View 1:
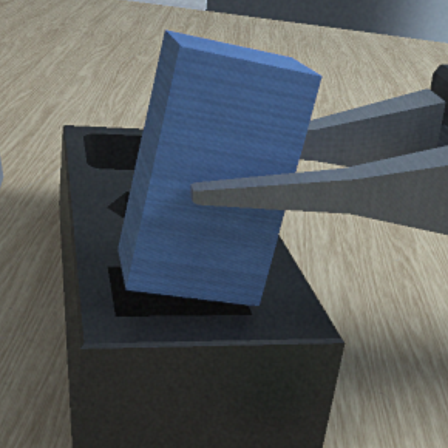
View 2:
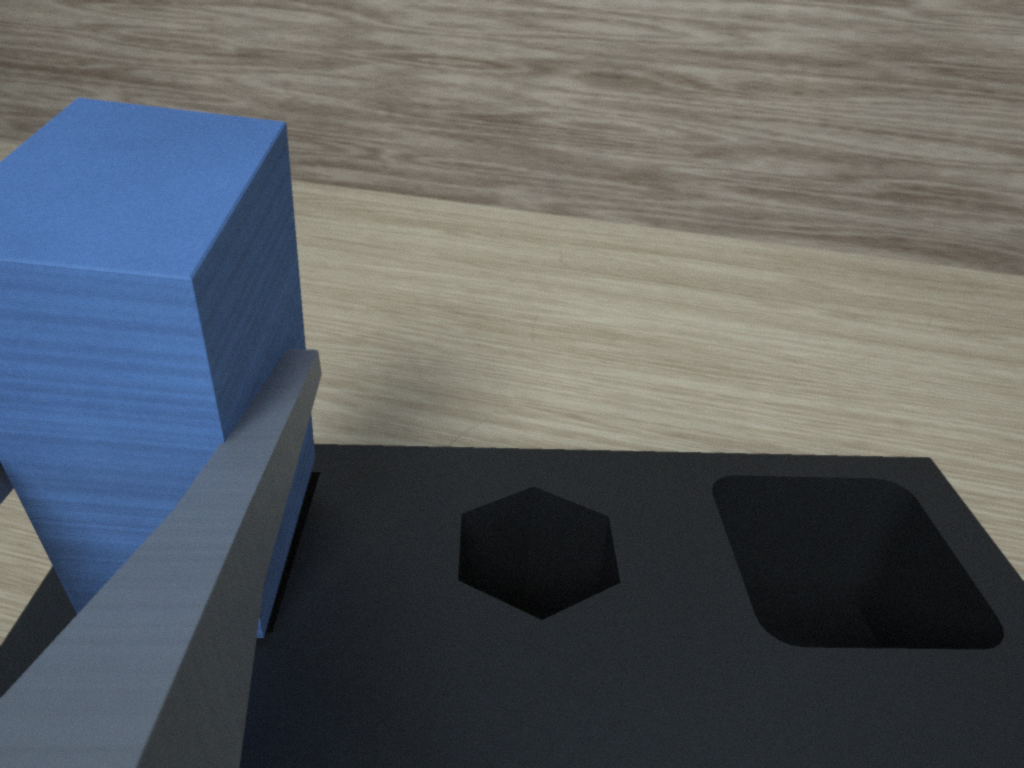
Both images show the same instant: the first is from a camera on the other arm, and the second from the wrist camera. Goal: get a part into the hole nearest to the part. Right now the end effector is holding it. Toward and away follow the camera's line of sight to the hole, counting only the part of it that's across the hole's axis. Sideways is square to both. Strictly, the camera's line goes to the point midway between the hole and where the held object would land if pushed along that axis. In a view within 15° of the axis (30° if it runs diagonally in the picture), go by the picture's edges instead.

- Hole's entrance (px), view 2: (221, 541)
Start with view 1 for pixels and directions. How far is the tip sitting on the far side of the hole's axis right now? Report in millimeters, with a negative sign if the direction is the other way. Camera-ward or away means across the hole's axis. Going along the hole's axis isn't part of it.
1
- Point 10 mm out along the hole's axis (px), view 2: (212, 508)
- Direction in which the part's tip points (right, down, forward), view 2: [-0.12, 0.74, 0.66]
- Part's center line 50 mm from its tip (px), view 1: (217, 146)
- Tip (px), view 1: (186, 277)
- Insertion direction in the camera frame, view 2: [-0.04, 0.83, 0.56]
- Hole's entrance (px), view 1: (177, 290)
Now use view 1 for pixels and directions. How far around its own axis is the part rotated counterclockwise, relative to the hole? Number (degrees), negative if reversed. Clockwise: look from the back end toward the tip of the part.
-1
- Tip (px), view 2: (212, 532)
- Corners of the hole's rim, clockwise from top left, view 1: (107, 266), (231, 267), (252, 315), (115, 316)
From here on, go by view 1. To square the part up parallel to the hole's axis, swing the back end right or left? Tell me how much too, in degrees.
Left, 6°
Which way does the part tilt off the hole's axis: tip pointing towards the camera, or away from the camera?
Towards
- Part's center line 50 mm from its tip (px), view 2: (169, 353)
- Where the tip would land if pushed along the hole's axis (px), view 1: (184, 290)
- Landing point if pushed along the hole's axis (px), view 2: (217, 549)
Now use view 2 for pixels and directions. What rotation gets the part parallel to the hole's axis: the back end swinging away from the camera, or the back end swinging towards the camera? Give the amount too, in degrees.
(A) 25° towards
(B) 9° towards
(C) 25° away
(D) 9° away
D
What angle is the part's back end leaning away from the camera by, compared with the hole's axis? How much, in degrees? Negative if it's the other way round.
-9
